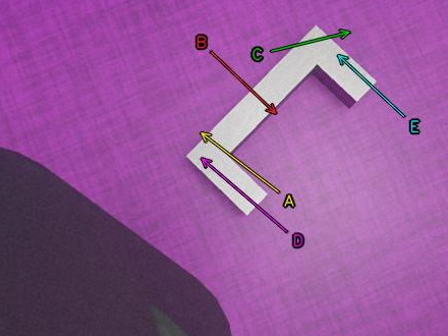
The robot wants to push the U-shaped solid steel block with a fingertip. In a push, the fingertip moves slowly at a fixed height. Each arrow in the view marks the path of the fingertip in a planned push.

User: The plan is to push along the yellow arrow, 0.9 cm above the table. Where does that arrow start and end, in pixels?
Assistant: From (278, 192) to (201, 133)

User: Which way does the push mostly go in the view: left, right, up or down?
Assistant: left

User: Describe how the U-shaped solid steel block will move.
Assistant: It slides, and turns clockwise by about 25° (seen from above).
